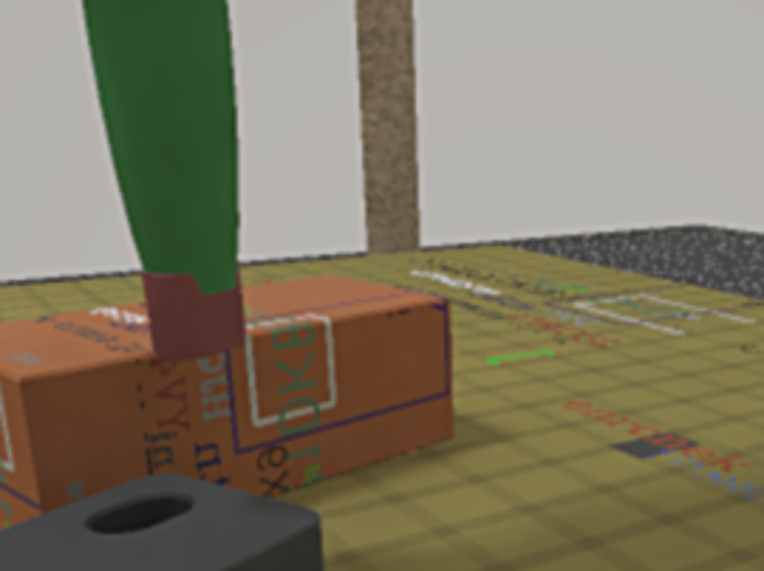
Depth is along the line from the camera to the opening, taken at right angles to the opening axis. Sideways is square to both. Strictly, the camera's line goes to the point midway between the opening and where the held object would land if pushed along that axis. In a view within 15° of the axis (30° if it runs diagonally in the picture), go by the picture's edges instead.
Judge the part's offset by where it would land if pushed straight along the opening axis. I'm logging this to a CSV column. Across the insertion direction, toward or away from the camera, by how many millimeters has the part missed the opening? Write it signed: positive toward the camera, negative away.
-2.7
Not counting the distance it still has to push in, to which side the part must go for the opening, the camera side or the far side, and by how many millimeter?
To the camera side, 2.7 mm.
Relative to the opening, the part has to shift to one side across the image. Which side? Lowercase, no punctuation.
left
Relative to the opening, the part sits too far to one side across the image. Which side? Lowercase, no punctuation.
right
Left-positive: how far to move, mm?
10.3 mm
